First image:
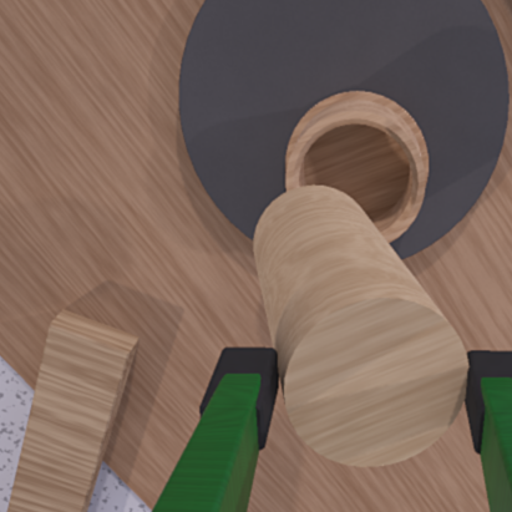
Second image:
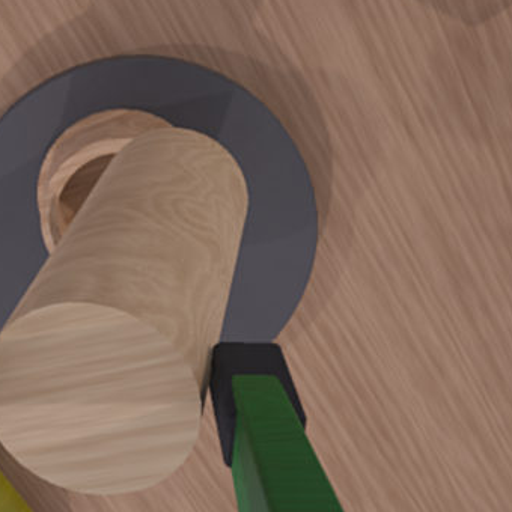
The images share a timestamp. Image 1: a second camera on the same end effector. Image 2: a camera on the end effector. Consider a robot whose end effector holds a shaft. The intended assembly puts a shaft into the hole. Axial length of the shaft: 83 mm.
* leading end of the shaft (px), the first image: [313, 245]
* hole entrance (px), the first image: [355, 184]
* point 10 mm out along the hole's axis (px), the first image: [354, 194]
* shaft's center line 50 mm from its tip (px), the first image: [345, 315]
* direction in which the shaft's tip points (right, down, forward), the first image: [-0.17, -0.45, 0.88]
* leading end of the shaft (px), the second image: [173, 201]
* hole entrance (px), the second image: [121, 219]
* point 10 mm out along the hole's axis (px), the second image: [122, 234]
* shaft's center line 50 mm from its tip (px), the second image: [130, 303]
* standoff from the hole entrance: 19.9 mm
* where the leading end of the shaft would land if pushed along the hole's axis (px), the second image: [167, 174]
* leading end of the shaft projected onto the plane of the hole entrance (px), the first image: [318, 223]

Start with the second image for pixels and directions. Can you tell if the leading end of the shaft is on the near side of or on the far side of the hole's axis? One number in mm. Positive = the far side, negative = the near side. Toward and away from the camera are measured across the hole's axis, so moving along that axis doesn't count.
-9.3

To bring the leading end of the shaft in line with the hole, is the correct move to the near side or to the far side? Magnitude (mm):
far side, 9.3 mm

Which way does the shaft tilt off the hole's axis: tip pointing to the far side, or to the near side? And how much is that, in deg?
near side, 0.5°

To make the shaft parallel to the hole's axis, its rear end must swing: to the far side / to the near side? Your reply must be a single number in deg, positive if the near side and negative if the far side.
+0.5
